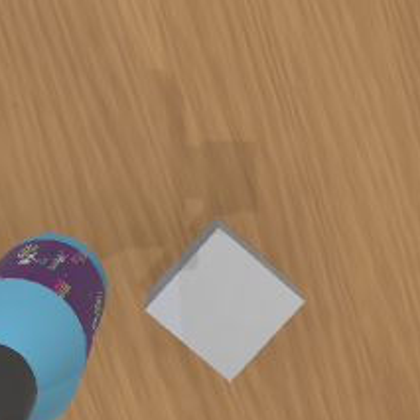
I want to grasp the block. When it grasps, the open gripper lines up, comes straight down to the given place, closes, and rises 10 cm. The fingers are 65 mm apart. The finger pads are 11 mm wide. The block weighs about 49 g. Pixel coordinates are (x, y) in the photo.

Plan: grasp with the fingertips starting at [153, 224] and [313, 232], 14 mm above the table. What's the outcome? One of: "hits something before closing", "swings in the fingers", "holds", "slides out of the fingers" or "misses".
slides out of the fingers
